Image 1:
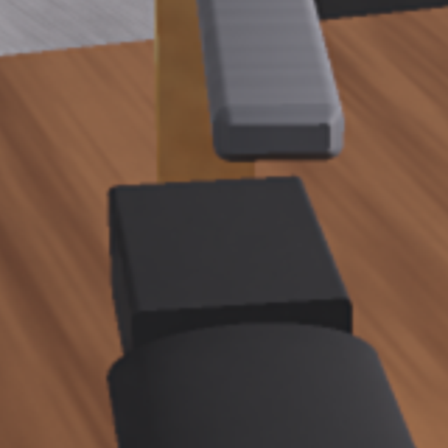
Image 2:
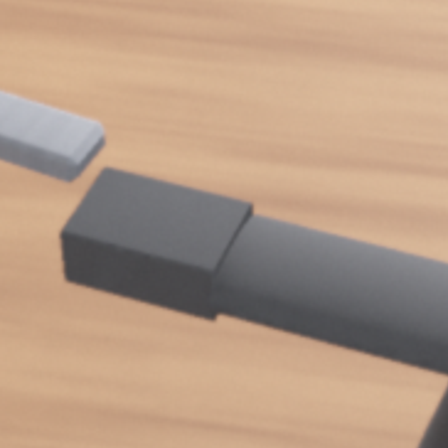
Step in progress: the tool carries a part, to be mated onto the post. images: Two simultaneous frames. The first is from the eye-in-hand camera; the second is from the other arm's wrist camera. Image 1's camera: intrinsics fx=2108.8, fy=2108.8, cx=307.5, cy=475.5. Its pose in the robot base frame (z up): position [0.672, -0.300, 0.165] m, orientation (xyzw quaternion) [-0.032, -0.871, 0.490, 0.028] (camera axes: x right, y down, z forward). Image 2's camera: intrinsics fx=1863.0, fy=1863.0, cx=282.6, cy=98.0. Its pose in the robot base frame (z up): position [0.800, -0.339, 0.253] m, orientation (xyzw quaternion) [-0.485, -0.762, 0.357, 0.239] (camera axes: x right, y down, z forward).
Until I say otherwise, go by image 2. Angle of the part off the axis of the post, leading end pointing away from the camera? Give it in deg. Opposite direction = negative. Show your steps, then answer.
Leading end at (84, 222)
30 mm back along its center line: (332, 287)
If it were straight, that would be at (325, 304)
The difference has a component of 2.7 px further from the camera
At about 2.38 px/mm, that's 2.7 / 2.38 = 1.1 mm
Its back end leans asin(1.1 / 30) = 2° that way, so its leading end points nearer to the camera
So: -2

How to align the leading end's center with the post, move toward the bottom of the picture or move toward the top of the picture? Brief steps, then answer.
Leading end at (84, 222), post at (91, 155)
Gap along the axis ≈ 1.3 mm
Pushed straight on, it lands at (74, 219)
Its miss has a component of 66.6 px toward the bottom of the picture
Scale that way ≈ 8.8 px/mm
Offset = 66.6 / 8.8 = 7.6 mm
So: up

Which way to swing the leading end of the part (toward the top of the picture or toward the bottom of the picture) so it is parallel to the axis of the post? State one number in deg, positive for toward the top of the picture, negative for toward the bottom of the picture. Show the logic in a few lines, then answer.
Leading end at (84, 222)
30 mm back along its center line: (332, 287)
If it were straight, that would be at (325, 304)
The difference has a component of 17.9 px toward the top of the picture
At about 9.2 px/mm, that's 17.9 / 9.2 = 1.9 mm
Its back end leans asin(1.9 / 30) = 4° that way, so its leading end points toward the bottom of the picture
So: 4
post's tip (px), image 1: (279, 138)
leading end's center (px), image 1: (206, 236)
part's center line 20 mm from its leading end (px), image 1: (247, 382)
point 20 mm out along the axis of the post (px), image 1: (306, 278)
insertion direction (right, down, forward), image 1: [-0.08, -0.52, 0.85]
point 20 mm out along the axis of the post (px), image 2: (250, 206)
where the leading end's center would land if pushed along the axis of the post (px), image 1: (205, 228)

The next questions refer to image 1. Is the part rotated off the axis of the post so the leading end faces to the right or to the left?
left

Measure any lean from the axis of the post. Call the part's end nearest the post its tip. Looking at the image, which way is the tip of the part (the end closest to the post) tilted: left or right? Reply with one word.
left
